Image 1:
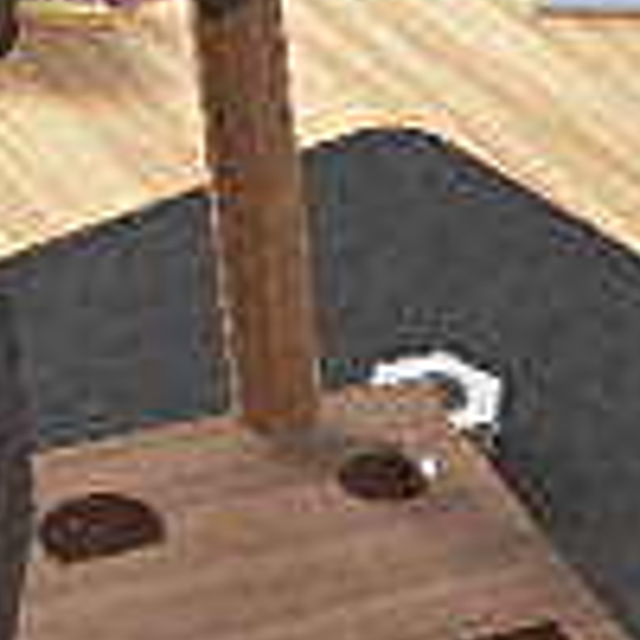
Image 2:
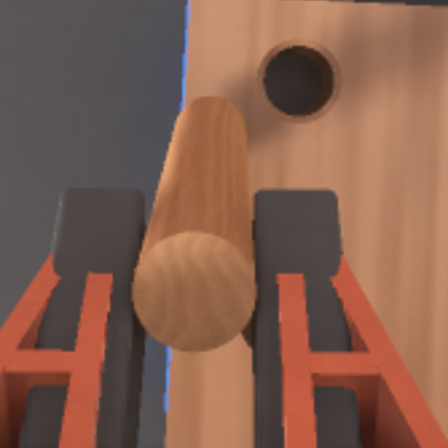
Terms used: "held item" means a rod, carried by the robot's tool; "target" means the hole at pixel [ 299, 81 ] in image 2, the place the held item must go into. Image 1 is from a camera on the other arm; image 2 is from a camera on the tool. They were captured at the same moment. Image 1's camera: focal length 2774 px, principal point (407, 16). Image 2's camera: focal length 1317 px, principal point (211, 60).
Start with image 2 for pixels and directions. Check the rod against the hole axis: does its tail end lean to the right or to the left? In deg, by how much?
0°

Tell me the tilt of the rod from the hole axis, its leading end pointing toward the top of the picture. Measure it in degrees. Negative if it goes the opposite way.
8

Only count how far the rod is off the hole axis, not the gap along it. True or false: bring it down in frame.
False

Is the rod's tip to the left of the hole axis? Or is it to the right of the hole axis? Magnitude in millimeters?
11.7 mm left

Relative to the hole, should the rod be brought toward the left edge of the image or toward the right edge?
It should be brought toward the right edge.
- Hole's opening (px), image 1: (382, 470)
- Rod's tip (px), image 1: (278, 408)
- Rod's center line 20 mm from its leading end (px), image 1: (261, 252)
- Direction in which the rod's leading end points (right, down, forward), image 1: [0.06, 0.86, 0.50]
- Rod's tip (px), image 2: (210, 130)
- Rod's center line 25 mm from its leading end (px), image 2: (206, 167)
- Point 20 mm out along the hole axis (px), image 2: (306, 78)
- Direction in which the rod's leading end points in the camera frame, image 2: [0.02, -0.11, 0.99]
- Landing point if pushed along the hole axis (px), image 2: (210, 130)
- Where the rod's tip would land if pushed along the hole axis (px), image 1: (277, 425)
